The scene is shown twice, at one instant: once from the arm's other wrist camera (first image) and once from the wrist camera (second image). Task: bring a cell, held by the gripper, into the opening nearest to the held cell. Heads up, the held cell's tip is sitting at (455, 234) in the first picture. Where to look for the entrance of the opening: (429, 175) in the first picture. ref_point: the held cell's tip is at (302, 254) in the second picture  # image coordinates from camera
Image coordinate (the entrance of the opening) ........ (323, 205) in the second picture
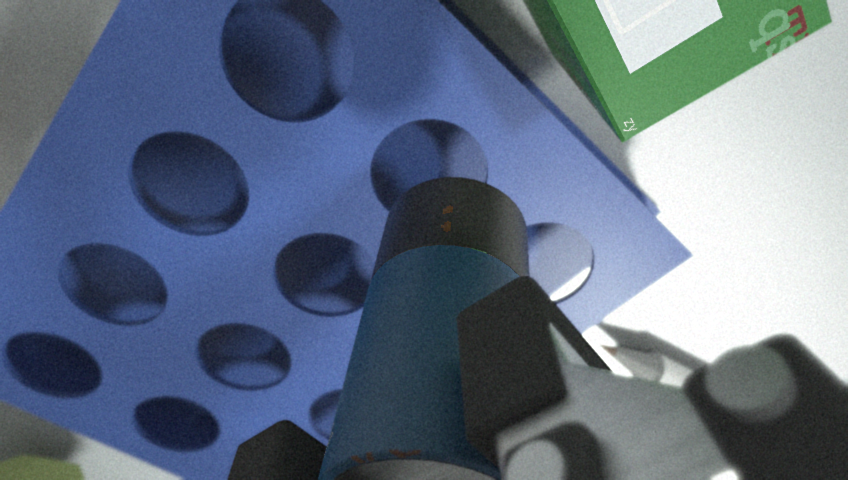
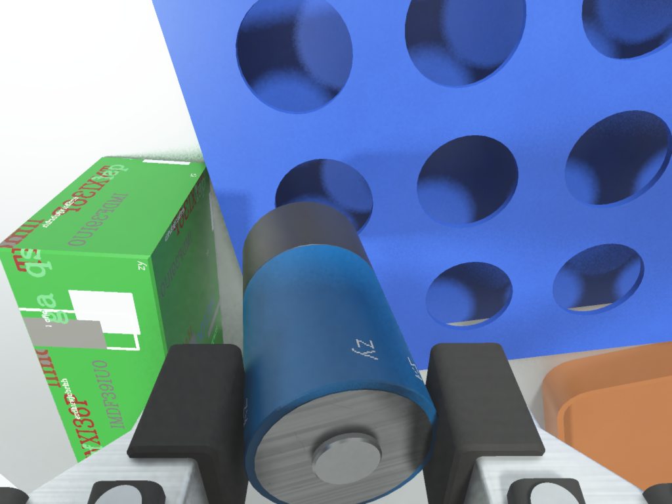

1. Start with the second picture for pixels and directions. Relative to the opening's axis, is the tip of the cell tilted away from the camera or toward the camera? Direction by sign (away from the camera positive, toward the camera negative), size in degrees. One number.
2.0

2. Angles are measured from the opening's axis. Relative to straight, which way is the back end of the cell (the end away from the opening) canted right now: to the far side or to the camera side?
Camera side

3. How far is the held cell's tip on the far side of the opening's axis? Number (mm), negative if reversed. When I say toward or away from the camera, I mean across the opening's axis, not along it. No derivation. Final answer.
-1

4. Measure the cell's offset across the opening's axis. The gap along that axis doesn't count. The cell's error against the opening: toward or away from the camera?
Toward
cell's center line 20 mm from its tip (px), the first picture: (447, 316)
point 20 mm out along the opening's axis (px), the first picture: (431, 221)
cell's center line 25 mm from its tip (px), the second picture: (318, 328)
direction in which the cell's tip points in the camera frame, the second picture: [-0.18, -0.50, 0.85]
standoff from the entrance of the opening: 27 mm
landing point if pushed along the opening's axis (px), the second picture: (308, 200)
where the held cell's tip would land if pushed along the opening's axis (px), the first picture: (448, 169)

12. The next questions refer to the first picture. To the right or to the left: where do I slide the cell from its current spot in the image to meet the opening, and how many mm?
To the left, 4 mm

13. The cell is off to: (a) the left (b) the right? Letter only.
b

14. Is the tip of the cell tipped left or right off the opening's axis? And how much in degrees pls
7.7 deg right

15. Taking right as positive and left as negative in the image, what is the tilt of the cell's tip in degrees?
7.7°
